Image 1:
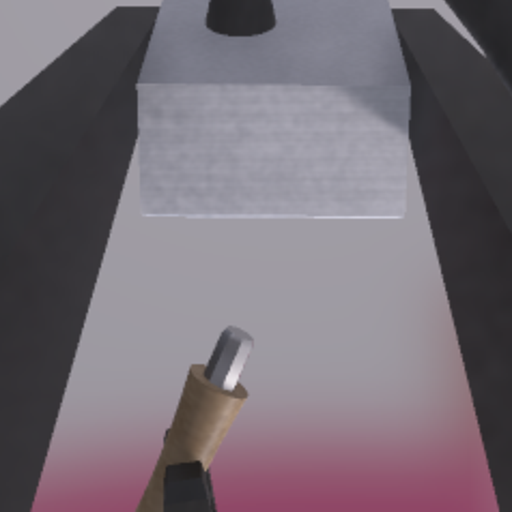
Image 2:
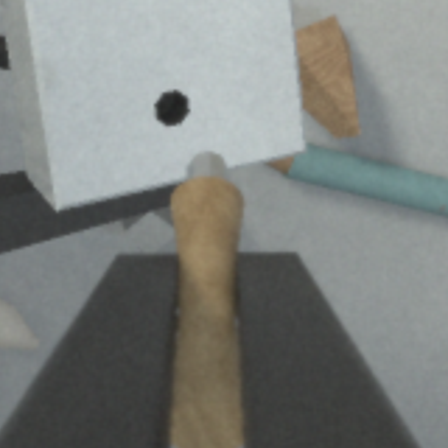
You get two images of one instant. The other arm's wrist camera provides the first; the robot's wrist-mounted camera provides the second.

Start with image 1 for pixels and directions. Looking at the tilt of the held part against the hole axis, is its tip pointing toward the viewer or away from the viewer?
Away
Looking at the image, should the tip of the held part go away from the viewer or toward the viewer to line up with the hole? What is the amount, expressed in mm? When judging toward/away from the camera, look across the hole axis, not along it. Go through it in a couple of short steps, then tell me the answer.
Image 1: tip at x=240, y=333, hole at x=240, y=143
Image 2: tip at x=207, y=163, hole at x=172, y=108
Let g be the gap along the axis, d the offset away from image 1's camera, and s the offset to the right in image 1
s ≈ -0.1 mm
In image 1 it looks 22.6 mm out along the axis: 0.87 g - 0.5 d = 22.6
In image 2 it looks 6.4 mm out along the axis: 0.4 g + 0.7 d - 0.6 s = 6.4
Solving: g = 23.5 mm, d = -4.4 mm
=> Away, 4.4 mm
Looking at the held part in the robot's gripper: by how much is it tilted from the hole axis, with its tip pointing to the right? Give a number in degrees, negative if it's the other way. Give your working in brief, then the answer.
Tip at x=240, y=333
10 mm back along its center line: x=205, y=411
If it were straight, that would be at x=240, y=400
The difference has a component of 34.3 px to the left
At about 8.09 px/mm, that's 34.3 / 8.09 = 4.2 mm
Its back end leans asin(4.2 / 10) = 25° that way, so its tip points to the right
=> 25
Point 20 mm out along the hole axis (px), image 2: x=232, y=147
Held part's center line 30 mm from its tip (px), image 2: x=207, y=392
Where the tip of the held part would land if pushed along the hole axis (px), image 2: x=139, y=114
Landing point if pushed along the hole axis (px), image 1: x=240, y=162
